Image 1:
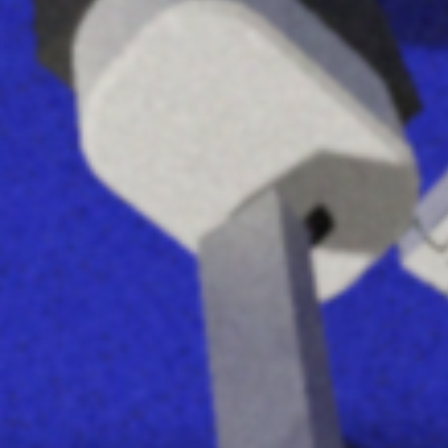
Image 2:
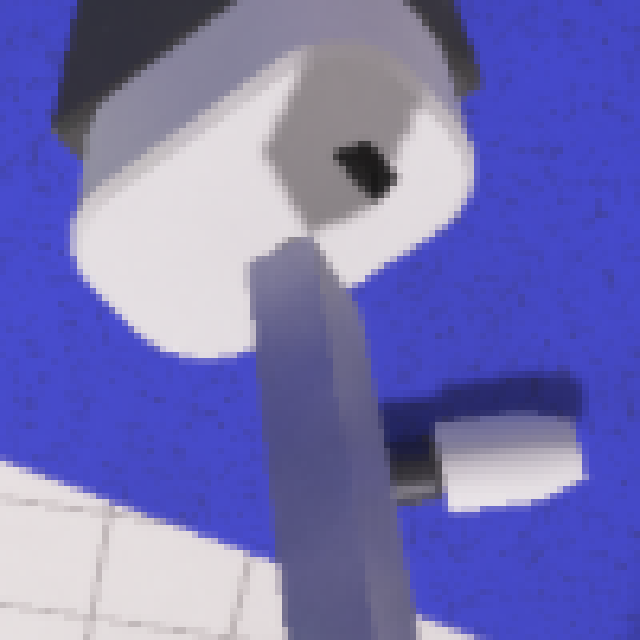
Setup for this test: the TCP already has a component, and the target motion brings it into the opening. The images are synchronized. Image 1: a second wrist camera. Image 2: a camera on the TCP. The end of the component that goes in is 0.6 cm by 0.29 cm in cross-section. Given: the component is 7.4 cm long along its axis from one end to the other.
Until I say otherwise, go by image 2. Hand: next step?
Swing the component's rear end 3.4 deg toward the camera, pivoting on its leading end. Twist it 11.4 deg counterclockwise, as seen from its rear end. Shift the component 6.6 mm right and 5.0 mm toward the camera. Then guide it straight in.
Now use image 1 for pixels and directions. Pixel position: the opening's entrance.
(309, 233)
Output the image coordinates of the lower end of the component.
(248, 206)
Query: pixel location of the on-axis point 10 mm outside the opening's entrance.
(324, 286)
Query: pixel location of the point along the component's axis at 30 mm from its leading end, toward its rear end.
(274, 398)
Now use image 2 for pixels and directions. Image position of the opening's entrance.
(368, 169)
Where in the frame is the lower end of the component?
(298, 248)
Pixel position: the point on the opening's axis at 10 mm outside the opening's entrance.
(381, 240)
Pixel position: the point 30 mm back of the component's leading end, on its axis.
(340, 543)
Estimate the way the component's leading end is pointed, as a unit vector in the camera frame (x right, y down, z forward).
[0.01, -0.48, 0.88]
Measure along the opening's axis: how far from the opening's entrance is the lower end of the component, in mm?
2.9 mm
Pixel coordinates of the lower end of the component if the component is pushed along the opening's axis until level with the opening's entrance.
(296, 227)
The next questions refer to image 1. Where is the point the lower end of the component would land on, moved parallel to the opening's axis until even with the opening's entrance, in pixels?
(245, 191)
